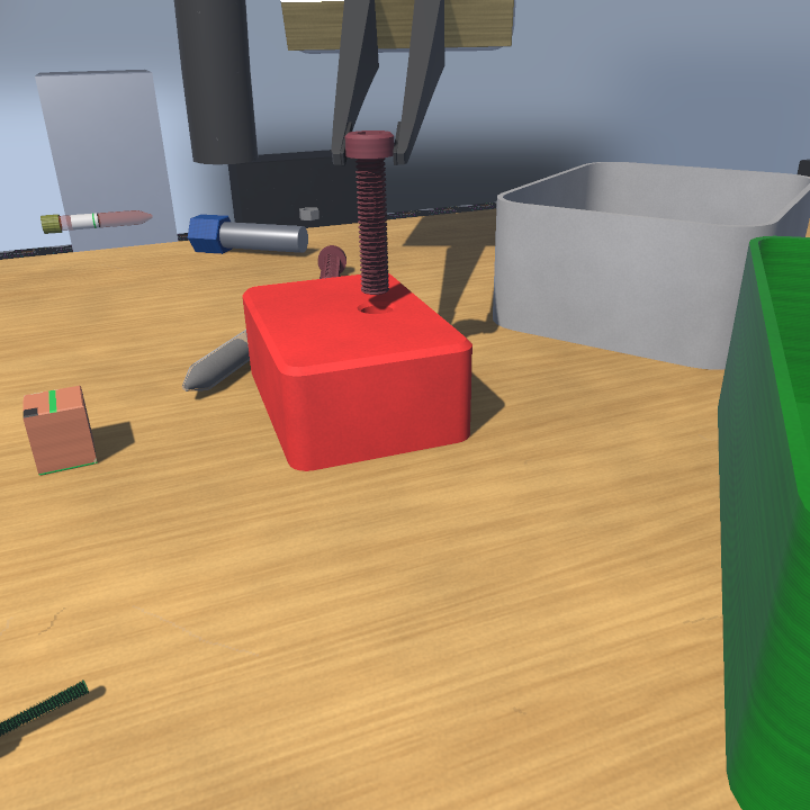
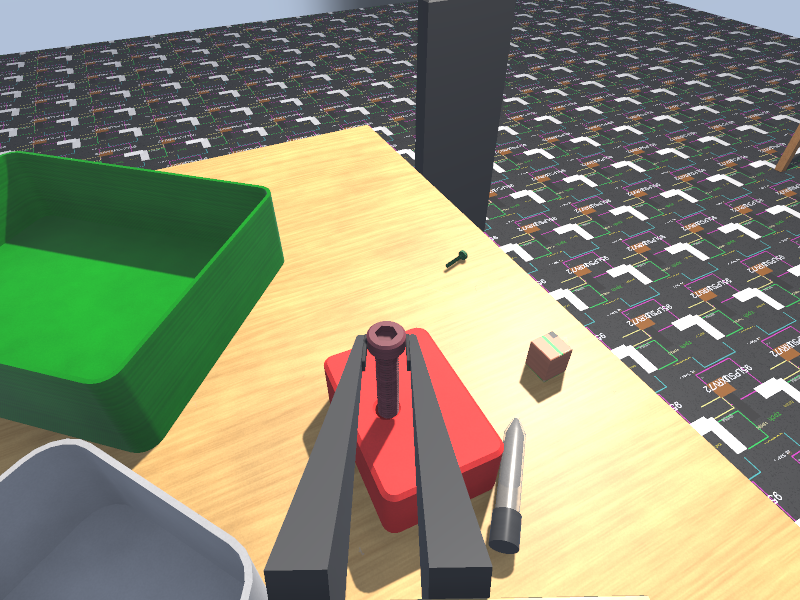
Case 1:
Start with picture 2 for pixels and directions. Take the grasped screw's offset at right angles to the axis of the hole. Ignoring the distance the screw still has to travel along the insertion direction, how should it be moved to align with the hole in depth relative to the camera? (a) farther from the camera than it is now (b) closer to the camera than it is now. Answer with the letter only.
a

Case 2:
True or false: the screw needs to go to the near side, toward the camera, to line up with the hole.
False

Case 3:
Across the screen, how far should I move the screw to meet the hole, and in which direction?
1 mm to the left
